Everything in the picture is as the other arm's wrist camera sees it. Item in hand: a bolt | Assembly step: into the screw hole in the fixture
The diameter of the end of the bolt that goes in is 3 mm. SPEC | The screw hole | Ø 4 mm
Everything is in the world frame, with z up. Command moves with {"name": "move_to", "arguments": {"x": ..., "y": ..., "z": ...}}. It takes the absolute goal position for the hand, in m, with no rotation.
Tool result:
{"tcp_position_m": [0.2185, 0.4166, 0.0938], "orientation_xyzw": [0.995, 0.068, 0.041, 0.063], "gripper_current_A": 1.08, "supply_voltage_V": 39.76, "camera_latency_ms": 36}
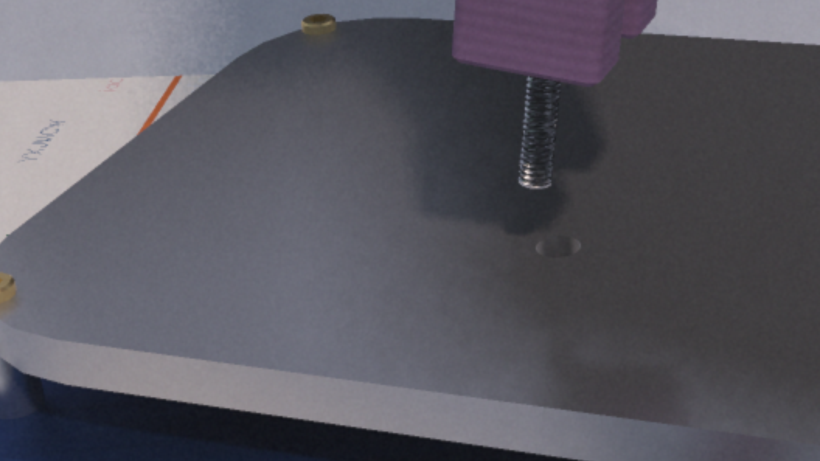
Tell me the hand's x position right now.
0.2185 m

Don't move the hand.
{"name": "move_to", "arguments": {"x": 0.2185, "y": 0.4166, "z": 0.0938}}

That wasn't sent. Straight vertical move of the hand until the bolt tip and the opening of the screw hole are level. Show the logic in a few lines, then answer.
Now at [0.2185, 0.4166, 0.0938]
Move by [0.0000, 0.0000, -0.0073]
x: 0.2185 + 0.0000 = 0.2185
y: 0.4166 + 0.0000 = 0.4166
z: 0.0938 - 0.0073 = 0.0865
Final answer: {"name": "move_to", "arguments": {"x": 0.2185, "y": 0.4166, "z": 0.0865}}
